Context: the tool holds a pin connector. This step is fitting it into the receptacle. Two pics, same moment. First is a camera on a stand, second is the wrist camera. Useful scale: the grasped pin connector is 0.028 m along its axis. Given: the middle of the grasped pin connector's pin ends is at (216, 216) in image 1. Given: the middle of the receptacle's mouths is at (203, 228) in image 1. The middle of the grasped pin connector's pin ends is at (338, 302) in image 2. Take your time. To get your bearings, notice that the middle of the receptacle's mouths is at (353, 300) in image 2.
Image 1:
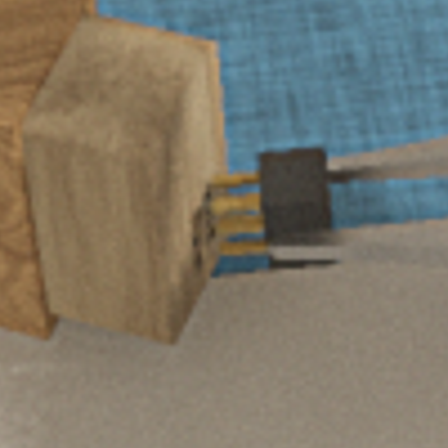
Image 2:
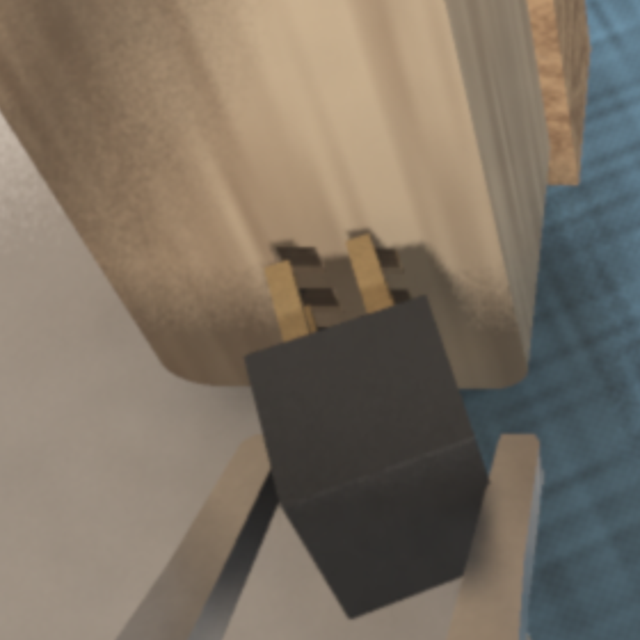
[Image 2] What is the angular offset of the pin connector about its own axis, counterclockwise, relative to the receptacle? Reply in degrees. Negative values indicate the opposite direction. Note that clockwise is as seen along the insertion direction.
+1

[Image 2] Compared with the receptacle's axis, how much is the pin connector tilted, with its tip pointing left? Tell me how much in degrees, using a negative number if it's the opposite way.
+21

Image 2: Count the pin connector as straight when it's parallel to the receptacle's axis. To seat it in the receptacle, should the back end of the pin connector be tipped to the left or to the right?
left

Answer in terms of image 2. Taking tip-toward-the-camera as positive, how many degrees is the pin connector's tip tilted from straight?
-10 degrees

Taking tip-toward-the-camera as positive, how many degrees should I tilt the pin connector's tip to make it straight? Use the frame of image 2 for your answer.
10 degrees

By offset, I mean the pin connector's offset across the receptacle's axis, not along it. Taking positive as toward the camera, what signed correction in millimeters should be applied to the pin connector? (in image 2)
-5.5 mm

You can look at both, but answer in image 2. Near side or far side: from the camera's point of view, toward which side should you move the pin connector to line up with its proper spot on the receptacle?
Far side
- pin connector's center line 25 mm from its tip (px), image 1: (318, 206)
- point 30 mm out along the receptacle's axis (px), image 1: (318, 257)
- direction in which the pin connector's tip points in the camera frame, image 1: [-1.00, 0.09, 0.02]
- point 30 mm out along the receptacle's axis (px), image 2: (303, 568)
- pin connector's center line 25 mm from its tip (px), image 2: (400, 508)
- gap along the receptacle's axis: 3.6 mm
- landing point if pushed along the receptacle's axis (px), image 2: (344, 272)
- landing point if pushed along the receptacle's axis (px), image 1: (202, 212)

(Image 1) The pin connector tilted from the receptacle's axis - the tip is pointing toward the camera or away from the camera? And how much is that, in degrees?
toward, 12°

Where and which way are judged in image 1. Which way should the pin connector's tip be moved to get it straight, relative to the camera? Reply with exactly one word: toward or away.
away
